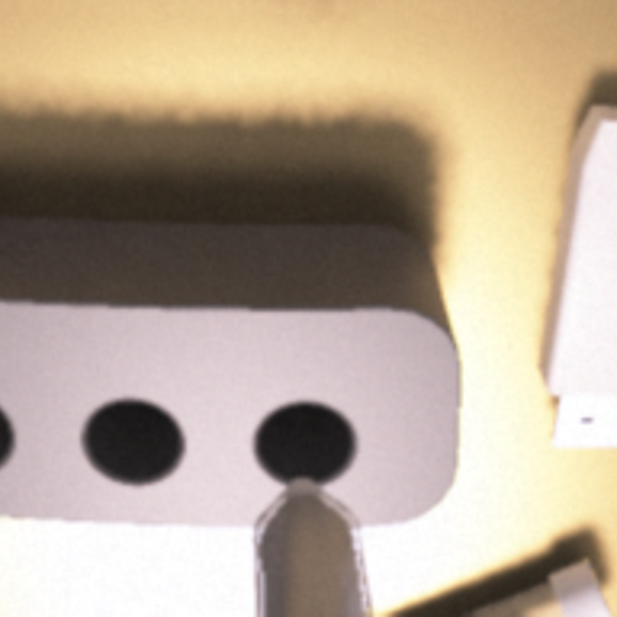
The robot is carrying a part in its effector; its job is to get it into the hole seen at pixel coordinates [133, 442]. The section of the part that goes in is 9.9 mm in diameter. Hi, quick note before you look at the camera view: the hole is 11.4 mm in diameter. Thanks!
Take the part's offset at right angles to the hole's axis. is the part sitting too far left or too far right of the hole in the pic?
too far right
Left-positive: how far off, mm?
-18.0 mm
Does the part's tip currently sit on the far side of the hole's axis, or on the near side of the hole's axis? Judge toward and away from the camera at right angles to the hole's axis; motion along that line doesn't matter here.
Near side
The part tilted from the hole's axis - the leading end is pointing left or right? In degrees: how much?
2° left
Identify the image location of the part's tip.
(301, 488)
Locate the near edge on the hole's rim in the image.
(135, 401)
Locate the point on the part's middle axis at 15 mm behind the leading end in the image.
(310, 575)
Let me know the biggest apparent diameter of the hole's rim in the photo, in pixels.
97
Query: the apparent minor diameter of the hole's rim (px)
80
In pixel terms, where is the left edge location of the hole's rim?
(85, 437)
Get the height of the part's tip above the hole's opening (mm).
32.6
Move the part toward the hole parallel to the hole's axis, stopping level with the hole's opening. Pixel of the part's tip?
(295, 347)
